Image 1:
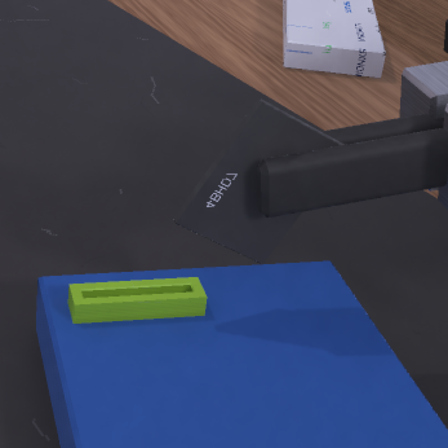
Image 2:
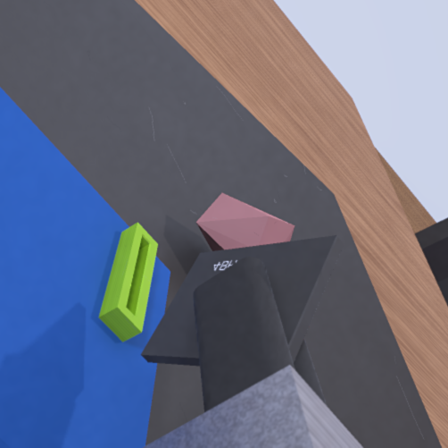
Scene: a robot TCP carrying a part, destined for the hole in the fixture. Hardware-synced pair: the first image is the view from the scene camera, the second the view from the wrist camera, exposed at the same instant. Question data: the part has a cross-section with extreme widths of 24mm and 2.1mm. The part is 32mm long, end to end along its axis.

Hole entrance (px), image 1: (137, 290)
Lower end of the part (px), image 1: (218, 242)
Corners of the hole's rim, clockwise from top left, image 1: (81, 289), (190, 283), (193, 291), (83, 297)
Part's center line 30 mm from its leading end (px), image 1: (299, 131)
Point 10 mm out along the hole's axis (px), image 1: (141, 252)
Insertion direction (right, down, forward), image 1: [-0.05, 0.90, 0.44]
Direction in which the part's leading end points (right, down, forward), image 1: [-0.52, 0.80, 0.30]
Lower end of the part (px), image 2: (174, 304)
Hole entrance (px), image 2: (139, 272)
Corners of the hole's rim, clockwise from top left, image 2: (142, 235), (150, 243), (135, 316), (127, 306)
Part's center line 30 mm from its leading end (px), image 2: (304, 299)
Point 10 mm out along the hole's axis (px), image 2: (175, 251)
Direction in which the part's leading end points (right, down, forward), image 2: [-0.55, 0.24, 0.80]
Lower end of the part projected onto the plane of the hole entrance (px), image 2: (128, 329)
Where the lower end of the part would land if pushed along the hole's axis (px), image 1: (212, 285)

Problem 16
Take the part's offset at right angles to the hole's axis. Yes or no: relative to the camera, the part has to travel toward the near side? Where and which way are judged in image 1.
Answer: Yes

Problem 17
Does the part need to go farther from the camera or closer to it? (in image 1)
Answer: Closer to the camera, by 5.7 mm.

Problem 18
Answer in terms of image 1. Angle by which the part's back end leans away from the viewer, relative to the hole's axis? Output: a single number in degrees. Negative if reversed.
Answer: 11

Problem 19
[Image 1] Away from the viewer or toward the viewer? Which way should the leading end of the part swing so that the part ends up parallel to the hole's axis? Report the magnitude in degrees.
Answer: Away, 11°

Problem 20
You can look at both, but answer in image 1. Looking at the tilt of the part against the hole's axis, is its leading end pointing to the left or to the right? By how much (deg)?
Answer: Left, 27°

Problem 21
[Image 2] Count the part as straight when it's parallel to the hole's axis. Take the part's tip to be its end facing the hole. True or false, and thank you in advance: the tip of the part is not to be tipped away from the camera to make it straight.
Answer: True

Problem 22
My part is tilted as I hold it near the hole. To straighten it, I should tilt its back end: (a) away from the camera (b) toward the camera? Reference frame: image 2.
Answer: a
